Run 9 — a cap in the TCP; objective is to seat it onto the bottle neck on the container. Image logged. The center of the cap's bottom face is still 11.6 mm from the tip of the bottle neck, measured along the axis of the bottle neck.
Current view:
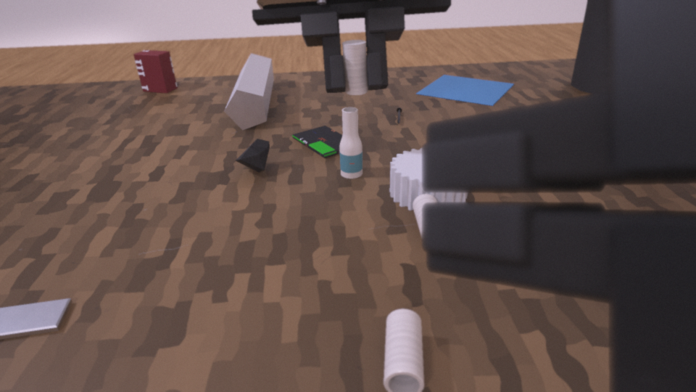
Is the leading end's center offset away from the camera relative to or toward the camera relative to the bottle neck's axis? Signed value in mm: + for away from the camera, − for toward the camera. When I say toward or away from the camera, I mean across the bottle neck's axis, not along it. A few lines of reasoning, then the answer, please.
Leading end at (356,91), bottle neck at (349,109)
Gap along the axis ≈ 11.6 mm
Pushed straight on, it lands at (357,109)
Its miss has a component of 0.4 px toward the camera
Scale that way ≈ 0.54 px/mm
Offset = 0.4 / 0.54 = 0.7 mm
=> -0.7

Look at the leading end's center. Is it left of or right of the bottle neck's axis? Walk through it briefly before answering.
Leading end at (356,91), bottle neck at (349,109)
Gap along the axis ≈ 11.6 mm
Pushed straight on, it lands at (357,109)
Its miss has a component of 7.2 px right
Scale that way ≈ 1.59 px/mm
Offset = 7.2 / 1.59 = 4.5 mm
=> right

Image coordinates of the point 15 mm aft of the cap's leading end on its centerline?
(355,67)

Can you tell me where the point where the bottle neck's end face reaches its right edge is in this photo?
(357,109)

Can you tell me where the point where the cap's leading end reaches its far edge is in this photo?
(356,88)

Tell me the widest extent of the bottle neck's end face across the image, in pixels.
16

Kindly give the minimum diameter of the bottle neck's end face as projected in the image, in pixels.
5

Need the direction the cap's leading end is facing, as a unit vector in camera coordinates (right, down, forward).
[0.06, 0.86, 0.50]

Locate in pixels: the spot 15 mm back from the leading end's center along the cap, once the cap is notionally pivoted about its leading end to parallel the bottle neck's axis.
(356,67)

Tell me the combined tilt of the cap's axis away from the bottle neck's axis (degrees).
2
